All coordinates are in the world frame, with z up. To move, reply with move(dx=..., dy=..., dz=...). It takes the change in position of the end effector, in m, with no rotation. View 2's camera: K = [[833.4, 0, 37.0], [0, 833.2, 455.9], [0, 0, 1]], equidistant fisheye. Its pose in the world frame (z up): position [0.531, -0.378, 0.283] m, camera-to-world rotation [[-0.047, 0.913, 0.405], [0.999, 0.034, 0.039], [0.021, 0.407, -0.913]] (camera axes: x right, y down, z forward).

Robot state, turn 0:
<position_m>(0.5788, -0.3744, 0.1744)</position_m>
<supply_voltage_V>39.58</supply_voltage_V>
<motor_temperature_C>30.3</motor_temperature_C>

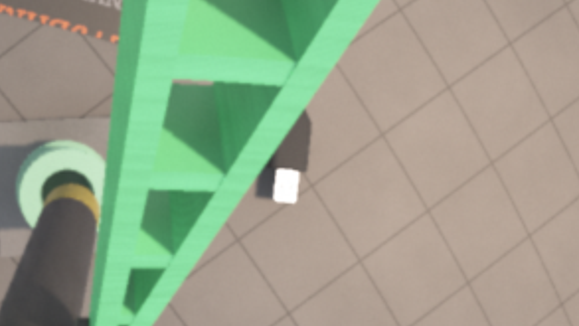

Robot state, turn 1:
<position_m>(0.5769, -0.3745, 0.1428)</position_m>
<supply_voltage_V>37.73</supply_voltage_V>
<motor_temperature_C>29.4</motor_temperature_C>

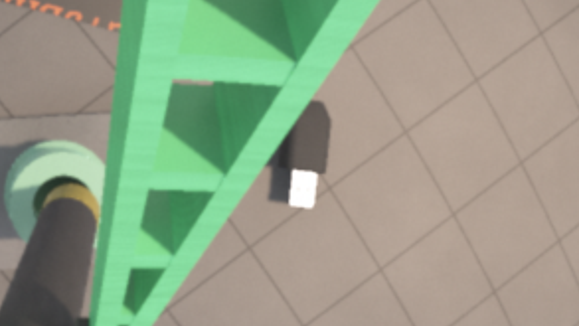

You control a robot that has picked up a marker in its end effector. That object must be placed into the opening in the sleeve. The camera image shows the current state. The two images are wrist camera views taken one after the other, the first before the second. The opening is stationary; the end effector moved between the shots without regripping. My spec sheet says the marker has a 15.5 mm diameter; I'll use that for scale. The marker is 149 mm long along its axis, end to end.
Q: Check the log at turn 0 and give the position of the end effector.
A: (0.5788, -0.3744, 0.1744)

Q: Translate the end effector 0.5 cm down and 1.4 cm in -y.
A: move(dx=0.0000, dy=-0.0140, dz=-0.0050)
